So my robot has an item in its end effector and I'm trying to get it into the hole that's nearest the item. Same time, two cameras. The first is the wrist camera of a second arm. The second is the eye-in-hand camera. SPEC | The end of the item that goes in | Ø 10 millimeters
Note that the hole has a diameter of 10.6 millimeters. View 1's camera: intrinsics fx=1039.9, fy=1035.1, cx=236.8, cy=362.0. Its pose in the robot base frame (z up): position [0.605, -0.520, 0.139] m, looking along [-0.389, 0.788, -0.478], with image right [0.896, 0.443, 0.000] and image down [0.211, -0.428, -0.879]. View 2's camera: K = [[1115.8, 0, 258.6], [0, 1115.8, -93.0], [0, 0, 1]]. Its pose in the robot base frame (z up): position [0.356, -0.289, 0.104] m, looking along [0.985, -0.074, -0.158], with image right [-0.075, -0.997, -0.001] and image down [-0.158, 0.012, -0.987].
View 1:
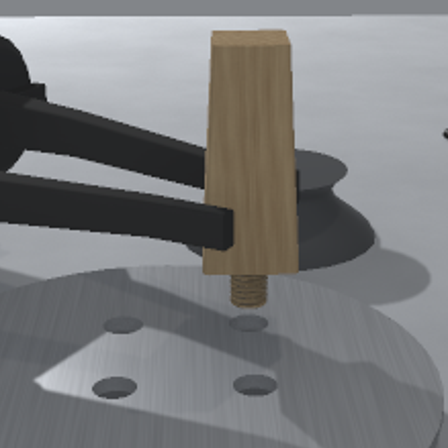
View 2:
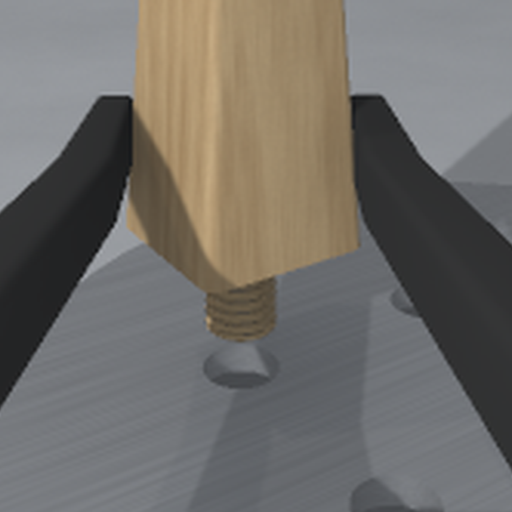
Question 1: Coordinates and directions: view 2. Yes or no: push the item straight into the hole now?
Yes. It's lined up and straight, so guide it straight in.
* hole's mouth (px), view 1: (248, 323)
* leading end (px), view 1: (248, 301)
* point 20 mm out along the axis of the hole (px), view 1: (249, 253)
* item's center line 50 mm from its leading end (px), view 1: (249, 113)
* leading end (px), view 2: (241, 323)
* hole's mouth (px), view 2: (241, 366)
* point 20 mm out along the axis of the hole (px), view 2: (240, 230)
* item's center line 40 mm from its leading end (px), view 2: (240, 41)
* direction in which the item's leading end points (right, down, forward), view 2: [0.00, 0.99, 0.16]
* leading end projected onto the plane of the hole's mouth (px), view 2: (241, 366)
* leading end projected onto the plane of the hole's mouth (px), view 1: (248, 323)
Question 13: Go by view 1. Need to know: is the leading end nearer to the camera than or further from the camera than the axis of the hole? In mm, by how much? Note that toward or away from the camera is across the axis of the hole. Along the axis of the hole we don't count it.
0 mm
